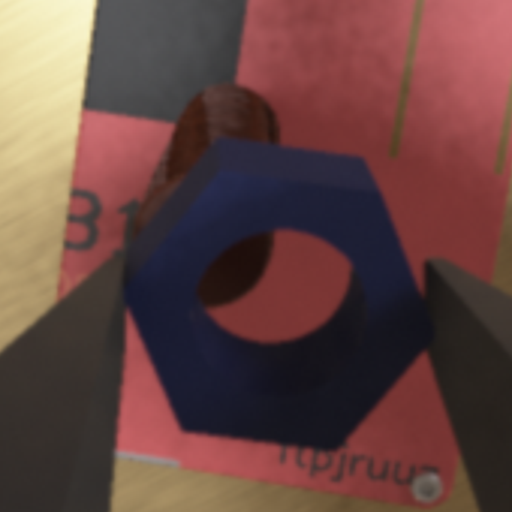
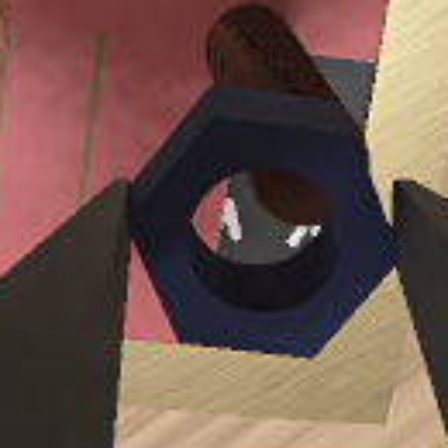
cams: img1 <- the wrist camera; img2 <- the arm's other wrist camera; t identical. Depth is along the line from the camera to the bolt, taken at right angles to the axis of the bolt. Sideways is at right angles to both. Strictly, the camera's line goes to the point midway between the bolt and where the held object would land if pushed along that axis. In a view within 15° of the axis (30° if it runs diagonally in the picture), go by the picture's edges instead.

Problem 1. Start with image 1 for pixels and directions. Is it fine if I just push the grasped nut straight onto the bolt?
No. Swing the grasped nut's back end 4.4° left, pivoting on its leading end. Shift the grasped nut 0.9 cm left and 0.1 cm away from the camera. Then push it straight on.
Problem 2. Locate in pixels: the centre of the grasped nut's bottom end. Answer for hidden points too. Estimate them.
(271,266)
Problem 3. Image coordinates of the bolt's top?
(202,242)
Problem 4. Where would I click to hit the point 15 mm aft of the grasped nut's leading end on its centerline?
(278,308)
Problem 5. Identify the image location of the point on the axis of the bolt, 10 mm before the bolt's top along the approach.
(197,263)
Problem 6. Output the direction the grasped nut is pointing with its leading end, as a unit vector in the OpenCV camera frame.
[0.00, -0.20, 0.98]
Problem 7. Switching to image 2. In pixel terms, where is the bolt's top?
(310,170)
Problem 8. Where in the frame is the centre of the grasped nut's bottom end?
(258,199)
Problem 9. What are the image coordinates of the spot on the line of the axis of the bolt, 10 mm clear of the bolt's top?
(321,194)
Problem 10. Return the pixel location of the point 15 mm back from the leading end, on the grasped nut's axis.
(264,237)
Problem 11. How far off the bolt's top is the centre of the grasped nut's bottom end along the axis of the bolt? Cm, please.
1.1 cm
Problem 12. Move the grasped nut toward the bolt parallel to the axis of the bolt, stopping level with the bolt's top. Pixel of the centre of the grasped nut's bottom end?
(249,173)
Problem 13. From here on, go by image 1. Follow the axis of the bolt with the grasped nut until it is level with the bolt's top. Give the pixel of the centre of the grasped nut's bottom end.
(272,243)
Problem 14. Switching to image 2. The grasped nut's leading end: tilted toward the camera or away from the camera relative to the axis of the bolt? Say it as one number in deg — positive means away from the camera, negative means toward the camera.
3.4
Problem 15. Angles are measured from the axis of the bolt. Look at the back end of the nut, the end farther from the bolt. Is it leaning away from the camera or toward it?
Toward it
